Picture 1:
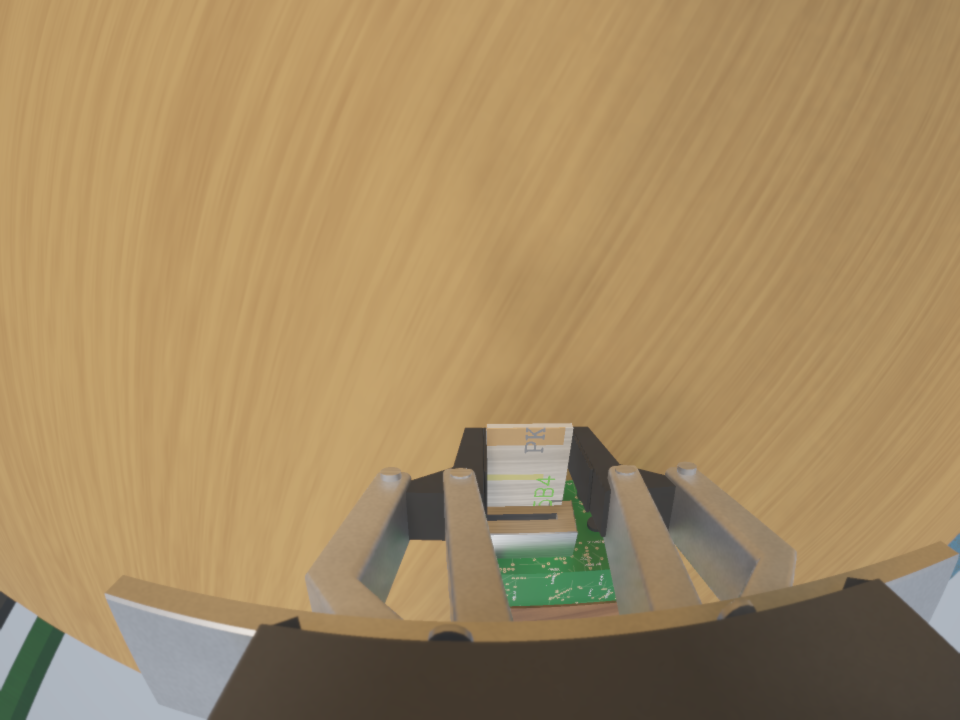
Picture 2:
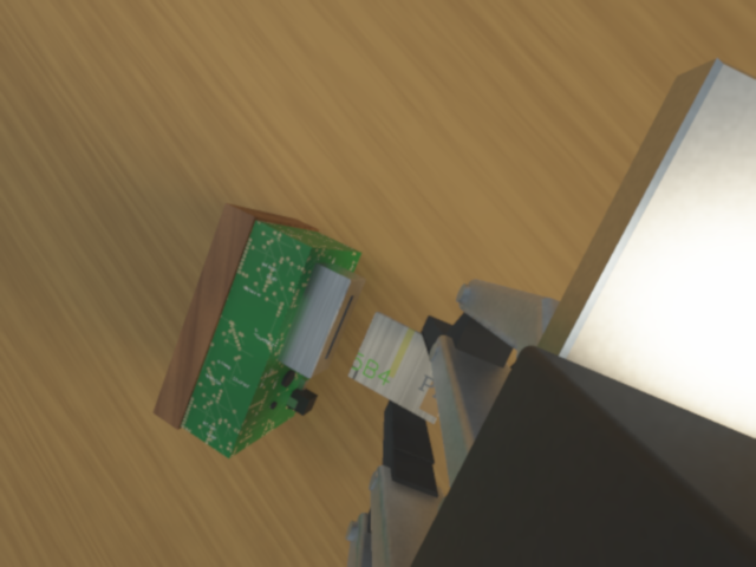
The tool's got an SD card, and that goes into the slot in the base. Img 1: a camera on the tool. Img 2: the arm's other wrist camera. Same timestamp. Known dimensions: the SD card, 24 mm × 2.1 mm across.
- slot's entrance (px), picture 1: (521, 517)
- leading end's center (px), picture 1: (523, 503)
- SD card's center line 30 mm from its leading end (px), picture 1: (529, 431)
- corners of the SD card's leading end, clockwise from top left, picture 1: (485, 501), (560, 500), (561, 505), (485, 506)
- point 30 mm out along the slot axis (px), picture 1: (526, 451)
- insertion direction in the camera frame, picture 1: [0.00, 0.86, 0.51]
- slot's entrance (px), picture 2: (339, 327)
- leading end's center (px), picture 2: (362, 343)
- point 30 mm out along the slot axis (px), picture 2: (415, 368)
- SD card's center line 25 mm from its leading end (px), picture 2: (430, 379)
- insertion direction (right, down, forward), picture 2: [-0.87, -0.43, 0.26]
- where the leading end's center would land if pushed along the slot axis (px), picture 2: (334, 328)
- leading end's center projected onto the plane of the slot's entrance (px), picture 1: (521, 526)

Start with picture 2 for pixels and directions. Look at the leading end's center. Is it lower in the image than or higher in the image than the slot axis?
lower

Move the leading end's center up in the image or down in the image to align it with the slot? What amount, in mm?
up, 1.1 mm

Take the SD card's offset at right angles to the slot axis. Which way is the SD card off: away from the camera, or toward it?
toward
